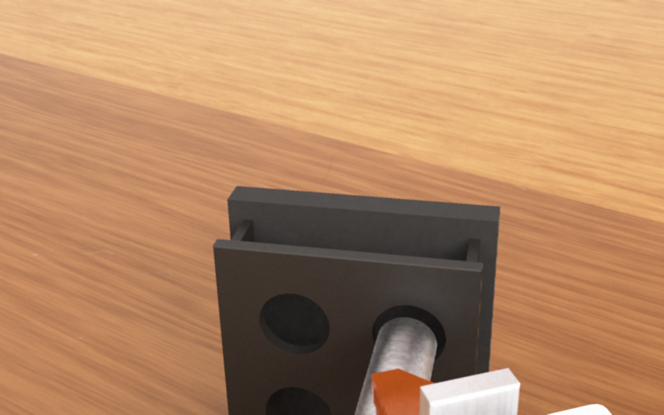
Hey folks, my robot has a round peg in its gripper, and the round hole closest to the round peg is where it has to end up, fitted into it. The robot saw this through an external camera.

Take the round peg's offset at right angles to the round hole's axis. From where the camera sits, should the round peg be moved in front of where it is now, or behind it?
behind
